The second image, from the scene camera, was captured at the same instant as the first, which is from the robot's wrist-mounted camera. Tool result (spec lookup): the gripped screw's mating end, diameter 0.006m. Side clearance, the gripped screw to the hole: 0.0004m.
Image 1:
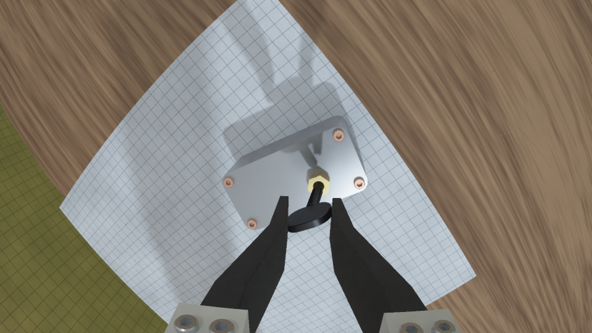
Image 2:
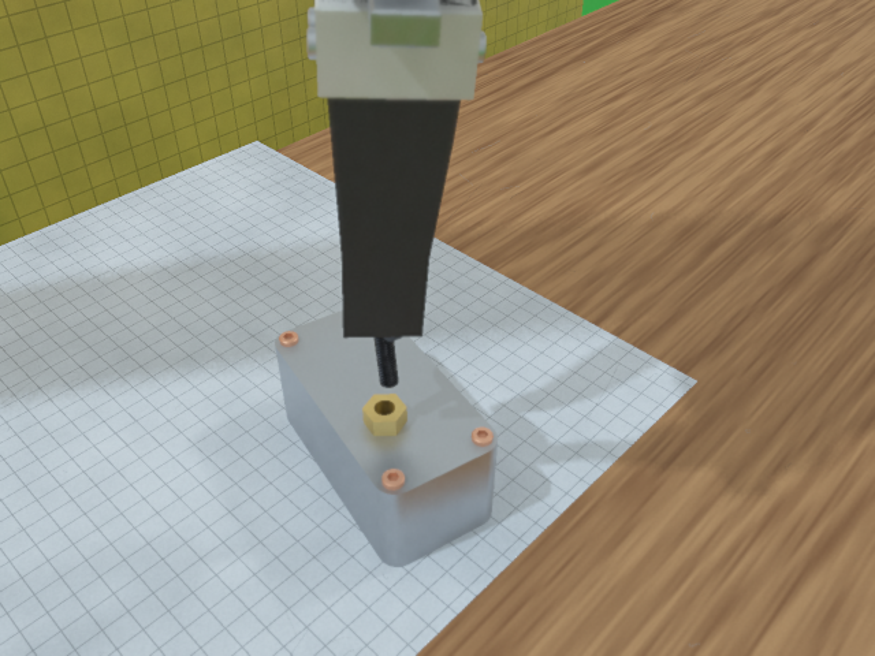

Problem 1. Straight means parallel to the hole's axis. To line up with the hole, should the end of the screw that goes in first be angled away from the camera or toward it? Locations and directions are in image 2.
away
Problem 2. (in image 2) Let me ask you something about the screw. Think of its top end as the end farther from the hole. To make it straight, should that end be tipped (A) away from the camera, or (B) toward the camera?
B
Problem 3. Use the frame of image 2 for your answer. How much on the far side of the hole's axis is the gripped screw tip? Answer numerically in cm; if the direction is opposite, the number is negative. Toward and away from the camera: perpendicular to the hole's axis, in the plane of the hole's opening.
0.0
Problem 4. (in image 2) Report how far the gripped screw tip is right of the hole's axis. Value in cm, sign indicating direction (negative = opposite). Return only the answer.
0.2
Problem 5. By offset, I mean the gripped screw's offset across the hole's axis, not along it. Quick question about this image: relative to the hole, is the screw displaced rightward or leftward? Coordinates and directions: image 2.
It's displaced rightward.
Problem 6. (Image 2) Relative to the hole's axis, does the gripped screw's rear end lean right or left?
Left
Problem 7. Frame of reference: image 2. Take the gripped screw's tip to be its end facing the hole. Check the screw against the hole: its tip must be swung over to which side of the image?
Left
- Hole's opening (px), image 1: (318, 186)
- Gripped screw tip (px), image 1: (317, 190)
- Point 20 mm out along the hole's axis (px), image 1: (316, 200)
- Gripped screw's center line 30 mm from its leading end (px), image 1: (307, 218)
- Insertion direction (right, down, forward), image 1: [0.10, -0.34, 0.94]
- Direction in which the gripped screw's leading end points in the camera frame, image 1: [0.20, -0.39, 0.90]
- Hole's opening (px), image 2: (384, 407)
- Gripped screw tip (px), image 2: (389, 382)
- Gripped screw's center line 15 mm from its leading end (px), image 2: (384, 343)
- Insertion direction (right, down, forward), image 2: [-0.01, 0.76, 0.65]
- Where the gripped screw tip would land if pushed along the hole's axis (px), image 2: (390, 407)
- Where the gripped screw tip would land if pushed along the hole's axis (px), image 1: (318, 183)
